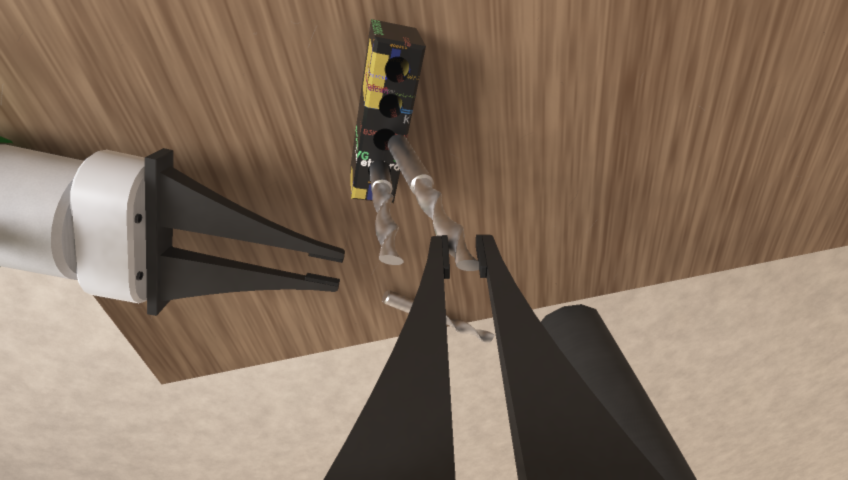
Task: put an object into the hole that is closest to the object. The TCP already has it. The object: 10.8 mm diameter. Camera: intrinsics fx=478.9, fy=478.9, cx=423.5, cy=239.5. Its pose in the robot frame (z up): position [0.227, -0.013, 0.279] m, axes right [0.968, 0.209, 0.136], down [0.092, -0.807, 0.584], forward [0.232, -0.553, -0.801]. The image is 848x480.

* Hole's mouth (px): (385, 139)
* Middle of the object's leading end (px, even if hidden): (397, 143)
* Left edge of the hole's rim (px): (373, 141)
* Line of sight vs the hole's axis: 24 deg
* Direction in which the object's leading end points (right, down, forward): [-0.28, -0.56, 0.78]
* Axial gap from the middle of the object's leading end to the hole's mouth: 4.8 mm
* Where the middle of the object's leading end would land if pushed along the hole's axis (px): (396, 139)
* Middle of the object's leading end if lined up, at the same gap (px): (385, 143)
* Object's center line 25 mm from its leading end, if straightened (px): (402, 165)

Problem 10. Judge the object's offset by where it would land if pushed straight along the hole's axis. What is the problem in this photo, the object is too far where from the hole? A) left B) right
B

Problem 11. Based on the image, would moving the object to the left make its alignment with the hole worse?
No

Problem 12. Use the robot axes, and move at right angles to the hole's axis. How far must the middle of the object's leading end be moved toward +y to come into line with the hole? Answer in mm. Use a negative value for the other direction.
-1.0

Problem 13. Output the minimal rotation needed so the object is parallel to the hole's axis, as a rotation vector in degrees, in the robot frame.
[2, -8, 0]

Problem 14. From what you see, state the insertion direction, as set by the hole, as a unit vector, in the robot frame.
[0.00, 0.00, -1.00]

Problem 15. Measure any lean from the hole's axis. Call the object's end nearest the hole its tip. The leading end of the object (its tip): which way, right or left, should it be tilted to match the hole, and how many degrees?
Right, 8°

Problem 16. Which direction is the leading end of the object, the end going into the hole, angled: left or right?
left
